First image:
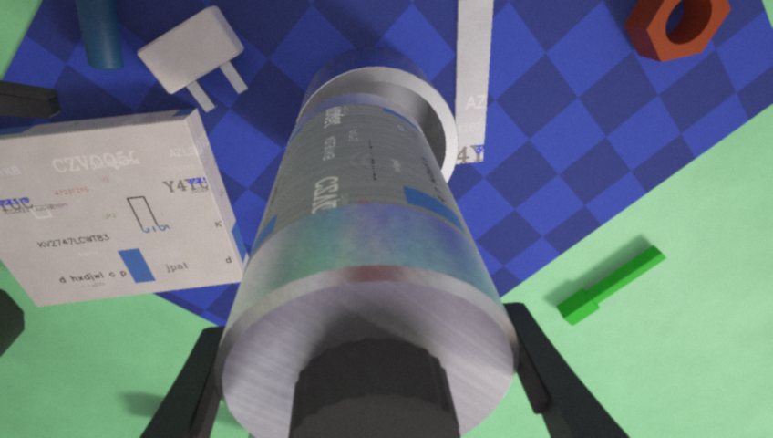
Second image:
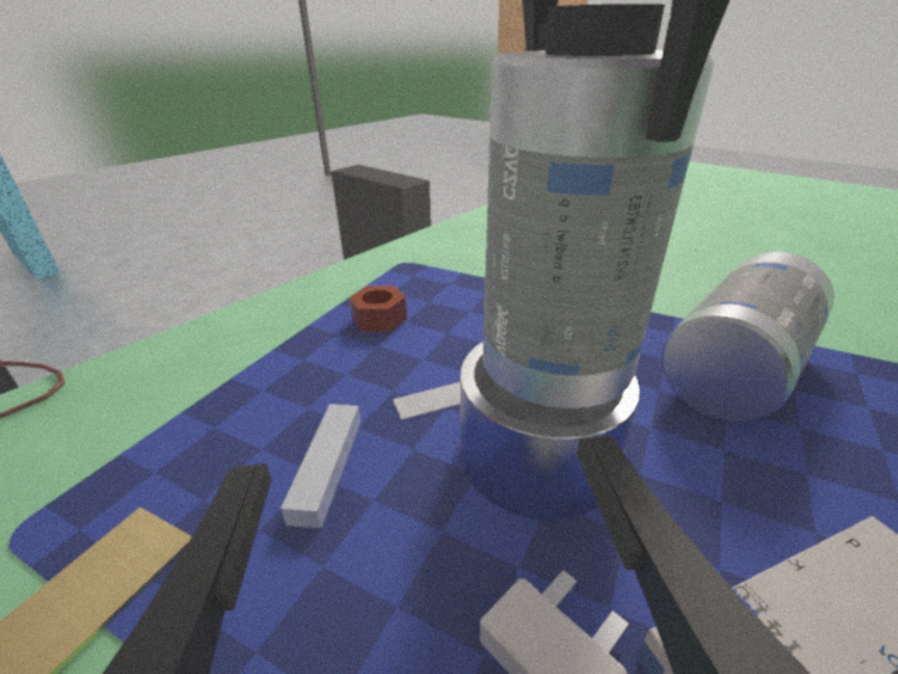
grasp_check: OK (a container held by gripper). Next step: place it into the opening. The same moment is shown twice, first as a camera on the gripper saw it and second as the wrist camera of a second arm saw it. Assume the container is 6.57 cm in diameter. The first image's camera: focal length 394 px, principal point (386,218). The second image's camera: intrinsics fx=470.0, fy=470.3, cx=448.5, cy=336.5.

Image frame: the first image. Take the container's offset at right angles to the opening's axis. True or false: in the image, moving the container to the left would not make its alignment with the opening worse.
False
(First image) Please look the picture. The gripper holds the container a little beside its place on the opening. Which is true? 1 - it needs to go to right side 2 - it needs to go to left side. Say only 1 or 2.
1
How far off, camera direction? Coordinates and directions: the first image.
3.1 mm too close to the camera.
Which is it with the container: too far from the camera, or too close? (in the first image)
Too close to the camera, 3.1 mm.
